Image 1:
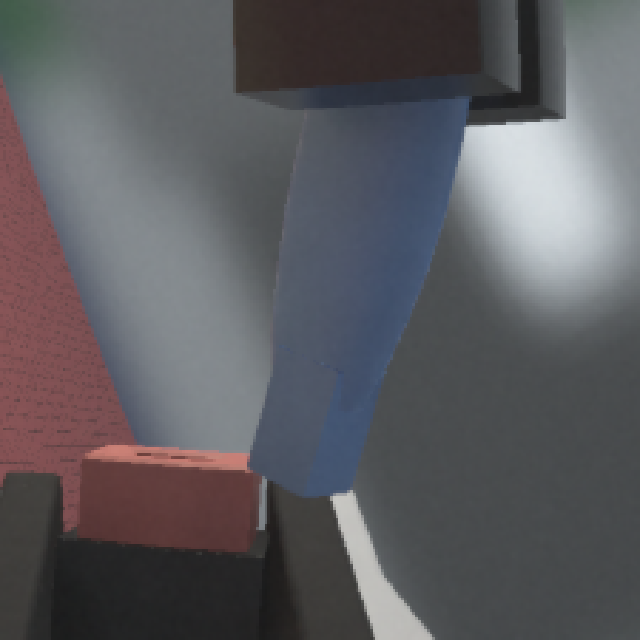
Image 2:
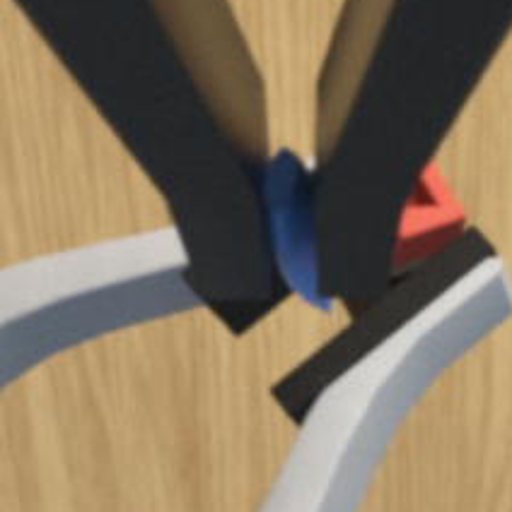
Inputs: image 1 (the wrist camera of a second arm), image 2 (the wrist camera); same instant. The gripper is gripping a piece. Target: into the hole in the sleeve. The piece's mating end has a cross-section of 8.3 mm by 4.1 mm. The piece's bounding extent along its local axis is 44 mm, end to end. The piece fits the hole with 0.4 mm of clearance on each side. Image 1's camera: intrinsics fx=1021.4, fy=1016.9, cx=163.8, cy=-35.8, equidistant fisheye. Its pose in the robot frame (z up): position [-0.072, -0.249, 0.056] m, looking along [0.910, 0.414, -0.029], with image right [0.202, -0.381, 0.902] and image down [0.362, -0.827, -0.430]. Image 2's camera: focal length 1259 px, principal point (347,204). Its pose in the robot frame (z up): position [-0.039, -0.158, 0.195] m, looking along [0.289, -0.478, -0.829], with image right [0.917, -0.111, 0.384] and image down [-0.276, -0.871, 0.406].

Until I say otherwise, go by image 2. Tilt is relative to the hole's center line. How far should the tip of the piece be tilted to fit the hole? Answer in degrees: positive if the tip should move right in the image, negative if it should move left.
-6°
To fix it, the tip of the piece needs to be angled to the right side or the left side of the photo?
It needs to be angled to the left side.
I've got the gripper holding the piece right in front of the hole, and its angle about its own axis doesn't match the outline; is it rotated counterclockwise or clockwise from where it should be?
It's rotated 33° clockwise from where it should be.
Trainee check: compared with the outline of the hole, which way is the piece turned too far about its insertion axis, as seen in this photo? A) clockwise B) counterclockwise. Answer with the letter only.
A
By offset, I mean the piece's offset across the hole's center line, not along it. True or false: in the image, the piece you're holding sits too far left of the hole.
True
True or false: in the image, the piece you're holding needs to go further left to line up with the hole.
False
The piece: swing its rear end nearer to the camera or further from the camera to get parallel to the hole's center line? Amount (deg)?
18° further
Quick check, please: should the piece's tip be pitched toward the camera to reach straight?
Yes
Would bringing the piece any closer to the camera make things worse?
Yes
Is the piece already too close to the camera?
Yes
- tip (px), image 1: (290,478)
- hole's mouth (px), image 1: (176,455)
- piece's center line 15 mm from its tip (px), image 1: (340,296)
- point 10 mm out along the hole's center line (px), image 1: (183,356)
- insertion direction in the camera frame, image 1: [-0.06, 0.93, -0.36]
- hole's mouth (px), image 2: (411,187)
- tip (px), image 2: (320,286)
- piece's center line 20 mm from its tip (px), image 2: (305,244)
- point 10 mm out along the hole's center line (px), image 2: (419,147)
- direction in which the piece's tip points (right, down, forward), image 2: [0.08, 0.33, 0.94]
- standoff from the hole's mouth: 1 mm
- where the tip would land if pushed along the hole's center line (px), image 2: (320,290)
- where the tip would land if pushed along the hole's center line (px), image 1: (289,493)
